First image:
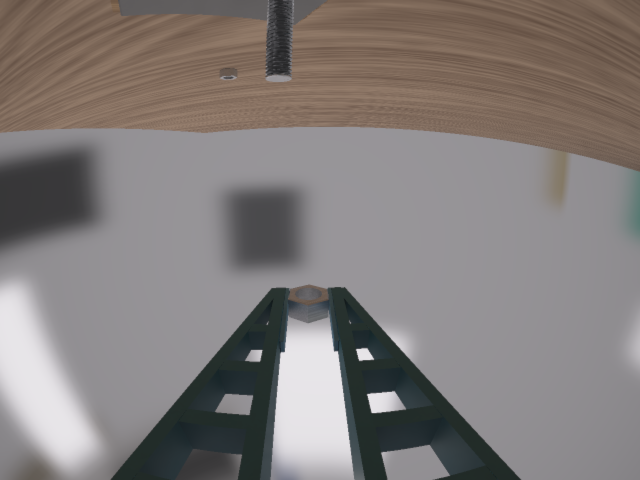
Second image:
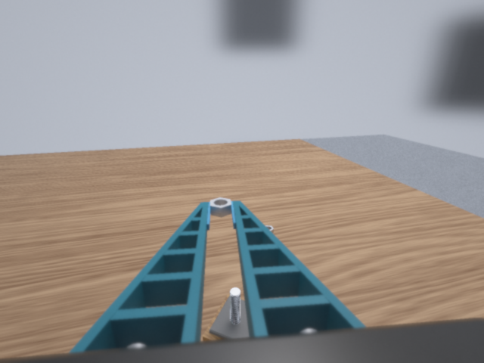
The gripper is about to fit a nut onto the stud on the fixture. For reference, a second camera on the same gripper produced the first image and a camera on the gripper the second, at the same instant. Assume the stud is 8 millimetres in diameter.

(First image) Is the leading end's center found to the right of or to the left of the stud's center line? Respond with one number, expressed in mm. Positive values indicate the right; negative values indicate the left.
8.5
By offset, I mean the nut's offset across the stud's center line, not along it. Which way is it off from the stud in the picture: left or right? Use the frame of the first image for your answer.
Right
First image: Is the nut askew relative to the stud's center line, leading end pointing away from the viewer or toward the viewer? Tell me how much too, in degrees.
0°
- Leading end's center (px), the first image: (308, 293)
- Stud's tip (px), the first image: (278, 79)
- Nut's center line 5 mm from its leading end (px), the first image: (308, 306)
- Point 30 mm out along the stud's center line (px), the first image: (278, 179)
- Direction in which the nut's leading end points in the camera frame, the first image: [0.01, -0.96, -0.29]
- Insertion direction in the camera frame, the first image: [0.01, -0.96, -0.29]
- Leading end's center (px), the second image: (220, 212)
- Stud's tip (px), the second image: (235, 291)
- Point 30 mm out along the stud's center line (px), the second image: (234, 258)
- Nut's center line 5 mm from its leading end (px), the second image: (220, 204)
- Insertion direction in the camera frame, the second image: [0.00, 0.93, 0.36]
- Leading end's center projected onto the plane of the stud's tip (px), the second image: (223, 292)
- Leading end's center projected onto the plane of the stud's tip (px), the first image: (308, 78)
